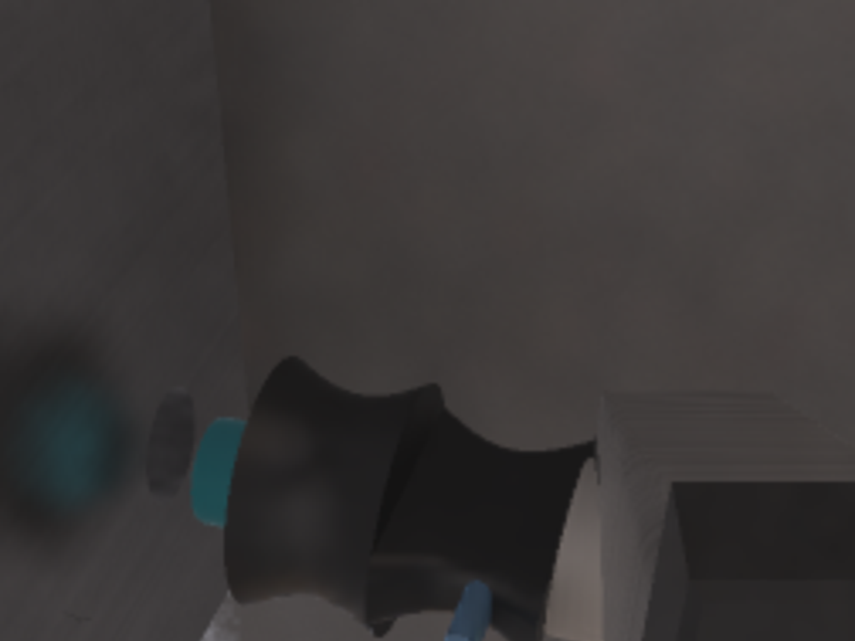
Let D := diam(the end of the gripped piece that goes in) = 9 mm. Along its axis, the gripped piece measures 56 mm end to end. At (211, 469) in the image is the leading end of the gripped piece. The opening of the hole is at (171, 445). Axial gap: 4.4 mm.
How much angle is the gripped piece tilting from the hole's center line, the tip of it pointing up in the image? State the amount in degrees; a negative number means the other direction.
1.3
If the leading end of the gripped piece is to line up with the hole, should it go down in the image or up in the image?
Up
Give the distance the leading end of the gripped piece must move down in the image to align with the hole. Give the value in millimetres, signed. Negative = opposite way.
-1
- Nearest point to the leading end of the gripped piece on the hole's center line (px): (219, 454)
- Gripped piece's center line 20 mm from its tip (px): (442, 519)
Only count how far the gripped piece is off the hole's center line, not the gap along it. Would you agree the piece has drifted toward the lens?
Yes
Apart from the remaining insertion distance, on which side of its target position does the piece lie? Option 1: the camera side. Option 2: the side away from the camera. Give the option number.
1
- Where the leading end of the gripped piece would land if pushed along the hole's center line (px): (162, 460)
